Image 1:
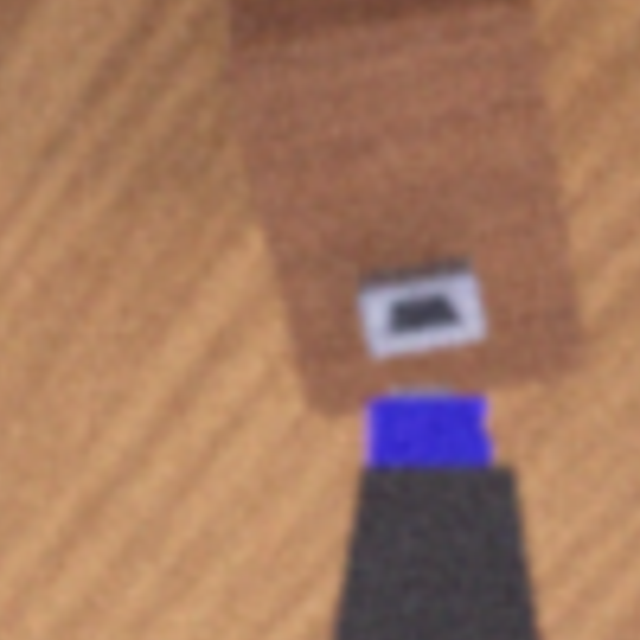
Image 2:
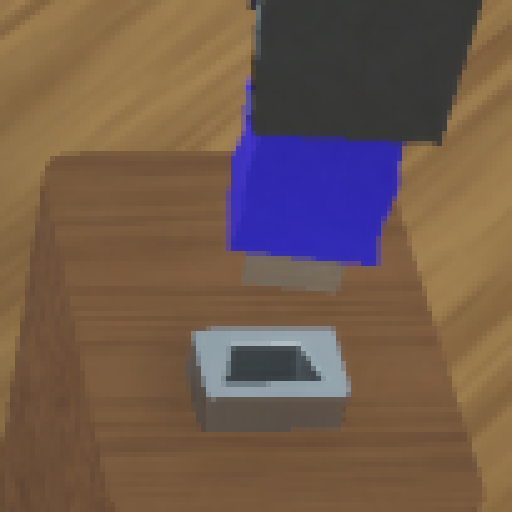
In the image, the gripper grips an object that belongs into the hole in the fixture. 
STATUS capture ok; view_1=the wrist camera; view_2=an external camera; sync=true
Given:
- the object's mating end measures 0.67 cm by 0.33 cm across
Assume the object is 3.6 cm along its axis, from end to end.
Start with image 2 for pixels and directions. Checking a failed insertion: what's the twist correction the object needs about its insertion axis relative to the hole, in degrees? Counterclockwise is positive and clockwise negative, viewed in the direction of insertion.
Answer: 10°
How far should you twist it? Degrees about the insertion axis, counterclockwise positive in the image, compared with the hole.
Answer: +10
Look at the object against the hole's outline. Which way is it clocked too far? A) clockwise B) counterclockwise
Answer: A
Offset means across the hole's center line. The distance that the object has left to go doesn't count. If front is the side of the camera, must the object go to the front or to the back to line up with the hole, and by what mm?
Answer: To the back, 2 mm.
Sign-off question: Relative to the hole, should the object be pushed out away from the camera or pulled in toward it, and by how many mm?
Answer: Out away from the camera, 2 mm
